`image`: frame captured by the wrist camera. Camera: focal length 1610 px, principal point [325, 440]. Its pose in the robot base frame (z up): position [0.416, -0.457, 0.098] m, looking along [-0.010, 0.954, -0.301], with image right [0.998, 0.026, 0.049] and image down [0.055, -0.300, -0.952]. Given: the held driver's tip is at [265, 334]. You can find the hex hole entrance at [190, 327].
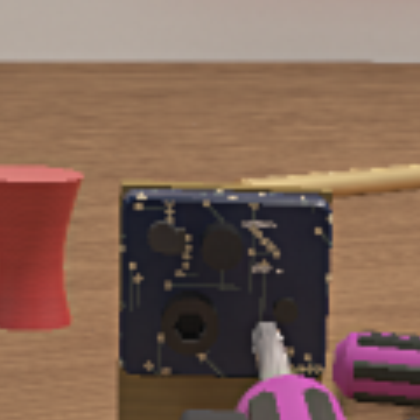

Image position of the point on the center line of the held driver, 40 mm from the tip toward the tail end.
[282, 405]

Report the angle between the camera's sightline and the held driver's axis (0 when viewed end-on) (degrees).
14°

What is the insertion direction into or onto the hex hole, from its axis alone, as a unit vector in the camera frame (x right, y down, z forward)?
[-0.09, -0.30, 0.95]

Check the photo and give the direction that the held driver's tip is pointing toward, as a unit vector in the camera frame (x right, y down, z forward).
[-0.09, -0.30, 0.95]

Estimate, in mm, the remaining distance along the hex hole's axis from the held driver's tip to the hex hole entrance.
Unclear from nearly end-on: about 11 to 39 mm. A look from the side would settle it.

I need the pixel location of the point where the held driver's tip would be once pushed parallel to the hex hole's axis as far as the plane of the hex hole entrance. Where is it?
[259, 307]

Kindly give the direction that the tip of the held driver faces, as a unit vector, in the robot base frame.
[-0.12, 0.99, 0.00]

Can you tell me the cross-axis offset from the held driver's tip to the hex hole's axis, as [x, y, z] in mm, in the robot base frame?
[-11.6, -1.4, -3.8]

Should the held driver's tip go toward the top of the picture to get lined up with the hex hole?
No

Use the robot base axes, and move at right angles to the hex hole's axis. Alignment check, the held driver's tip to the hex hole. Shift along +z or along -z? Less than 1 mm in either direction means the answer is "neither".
-z

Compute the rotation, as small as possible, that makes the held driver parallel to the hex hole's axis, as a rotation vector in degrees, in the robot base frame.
[0, 0, 0]

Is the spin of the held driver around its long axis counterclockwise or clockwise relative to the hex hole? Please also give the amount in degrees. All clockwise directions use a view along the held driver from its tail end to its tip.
Can't tell exactly from this view: somewhere between 20° clockwise and 11° counterclockwise. I'd look again from closer, or from another side.
